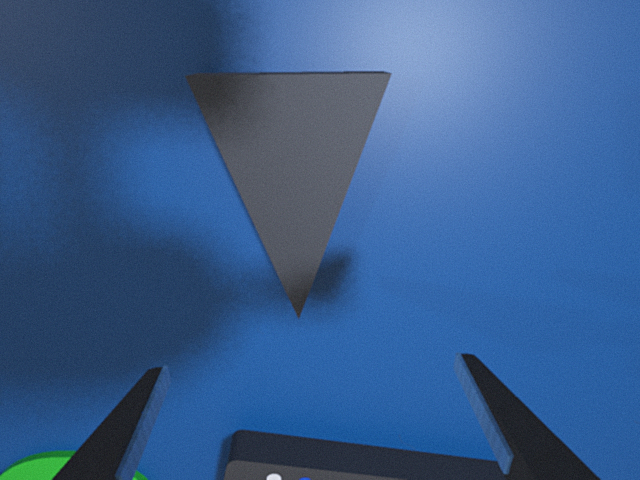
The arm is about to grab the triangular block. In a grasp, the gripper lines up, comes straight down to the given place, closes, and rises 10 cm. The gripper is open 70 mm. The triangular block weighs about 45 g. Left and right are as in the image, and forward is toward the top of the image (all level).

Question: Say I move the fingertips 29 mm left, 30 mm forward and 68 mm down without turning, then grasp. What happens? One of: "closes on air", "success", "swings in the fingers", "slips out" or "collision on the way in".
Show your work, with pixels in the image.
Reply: Open fingertips: [130, 174] and [323, 168]
Their height above the table: 7 mm
Way in: a finger hits the triangular block at [327, 169].
Answer: collision on the way in

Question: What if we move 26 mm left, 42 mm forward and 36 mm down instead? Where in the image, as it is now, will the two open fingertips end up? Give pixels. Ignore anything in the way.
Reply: [88, 166] and [340, 158]

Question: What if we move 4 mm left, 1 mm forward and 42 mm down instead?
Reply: [194, 281] and [401, 273]

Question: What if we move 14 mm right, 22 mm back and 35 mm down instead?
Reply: [250, 348] and [450, 339]
